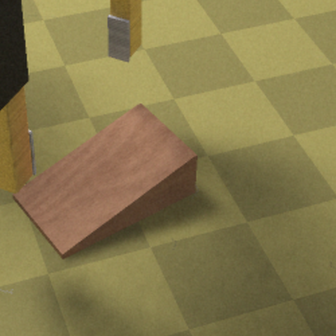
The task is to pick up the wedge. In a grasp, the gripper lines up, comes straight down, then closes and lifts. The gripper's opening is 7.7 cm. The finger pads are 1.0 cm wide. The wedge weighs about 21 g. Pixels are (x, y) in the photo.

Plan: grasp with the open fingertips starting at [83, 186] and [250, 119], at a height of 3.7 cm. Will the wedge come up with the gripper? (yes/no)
no
